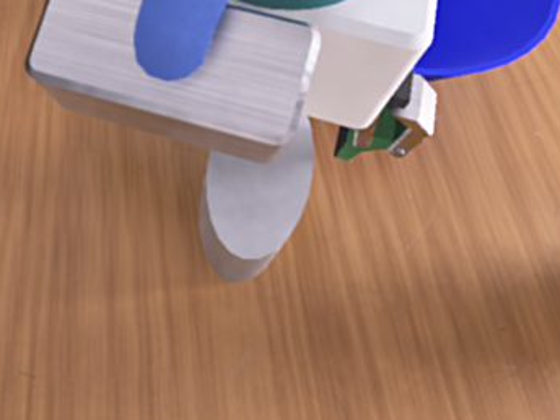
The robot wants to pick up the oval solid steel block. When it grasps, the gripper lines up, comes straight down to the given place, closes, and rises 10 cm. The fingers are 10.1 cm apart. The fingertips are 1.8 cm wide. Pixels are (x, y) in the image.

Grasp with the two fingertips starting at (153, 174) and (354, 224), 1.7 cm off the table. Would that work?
Yes.
